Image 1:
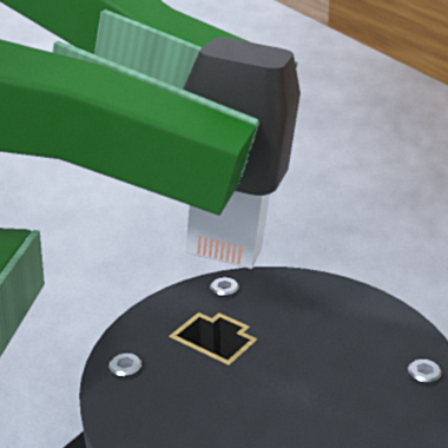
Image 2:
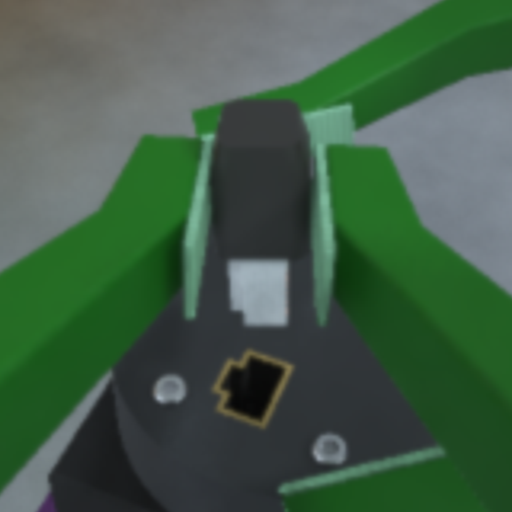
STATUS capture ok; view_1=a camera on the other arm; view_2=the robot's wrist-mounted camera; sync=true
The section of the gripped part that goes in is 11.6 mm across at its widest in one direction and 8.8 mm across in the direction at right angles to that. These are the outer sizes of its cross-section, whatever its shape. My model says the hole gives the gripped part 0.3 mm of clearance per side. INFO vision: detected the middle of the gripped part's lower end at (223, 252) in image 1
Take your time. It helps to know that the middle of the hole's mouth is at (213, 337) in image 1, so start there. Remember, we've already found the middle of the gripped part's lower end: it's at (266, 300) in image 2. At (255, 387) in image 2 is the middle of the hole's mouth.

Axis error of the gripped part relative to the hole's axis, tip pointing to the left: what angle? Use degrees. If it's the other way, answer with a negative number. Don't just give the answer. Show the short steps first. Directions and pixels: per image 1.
Tip at (223, 252)
30 mm back along its center line: (244, 79)
If it were straight, that would be at (220, 80)
The difference has a component of 24.3 px to the right
At about 6.76 px/mm, that's 24.3 / 6.76 = 3.6 mm
Its upper end leans asin(3.6 / 30) = 7° that way, so its tip points to the left
Answer: +7
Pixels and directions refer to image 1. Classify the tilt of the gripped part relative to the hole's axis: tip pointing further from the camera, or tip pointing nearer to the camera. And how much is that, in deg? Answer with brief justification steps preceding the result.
If it were straight, the gripped part would be seen about 57° from end-on
It's seen about 60° from end-on
Its upper end leans 60 - 57 = 3° further from the camera, so its tip points nearer to the camera
Answer: nearer, 3 degrees
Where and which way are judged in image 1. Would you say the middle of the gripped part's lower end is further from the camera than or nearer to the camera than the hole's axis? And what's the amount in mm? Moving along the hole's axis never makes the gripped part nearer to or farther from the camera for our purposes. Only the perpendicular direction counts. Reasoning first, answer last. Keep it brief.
Image 1: tip at (223, 252), hole at (213, 337)
Image 2: tip at (266, 300), hole at (255, 387)
Let g be the gap along the axis, d the offset away from image 1's camera, and s the offset to the right in image 1
s ≈ 2.3 mm
In image 1 it looks 14.4 mm out along the axis: 0.77 g + 0.63 d - 0.01 s = 14.4
In image 2 it looks 1.1 mm across the axis (right is positive): -0.95 d - 0.32 s = 1.1
Solving: g = 20.3 mm, d = -1.9 mm
Answer: nearer, 1.9 mm
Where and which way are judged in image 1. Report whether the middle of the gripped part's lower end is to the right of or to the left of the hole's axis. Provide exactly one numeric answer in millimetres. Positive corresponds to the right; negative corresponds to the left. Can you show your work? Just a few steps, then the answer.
Tip at (223, 252), hole at (213, 337)
Gap along the axis ≈ 20.1 mm
Pushed straight in, it lands at (225, 344)
Its miss has a component of 12.5 px to the right
Scale that way ≈ 5.38 px/mm
Offset = 12.5 / 5.38 = 2.3 mm
Answer: +2.3
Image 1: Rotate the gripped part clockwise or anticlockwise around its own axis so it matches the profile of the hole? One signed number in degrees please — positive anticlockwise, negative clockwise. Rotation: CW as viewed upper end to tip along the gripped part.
-20
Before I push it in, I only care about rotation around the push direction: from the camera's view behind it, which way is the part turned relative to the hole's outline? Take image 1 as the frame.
Counterclockwise
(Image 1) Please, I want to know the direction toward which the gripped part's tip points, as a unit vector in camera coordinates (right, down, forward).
[-0.12, 0.84, 0.54]
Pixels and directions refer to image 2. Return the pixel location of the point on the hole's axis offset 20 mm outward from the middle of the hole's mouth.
(259, 314)
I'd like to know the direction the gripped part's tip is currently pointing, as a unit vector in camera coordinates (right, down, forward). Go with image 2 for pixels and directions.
[0.04, 0.80, 0.60]
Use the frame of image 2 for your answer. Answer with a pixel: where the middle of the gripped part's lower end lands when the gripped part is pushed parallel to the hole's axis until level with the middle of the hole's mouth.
(262, 374)
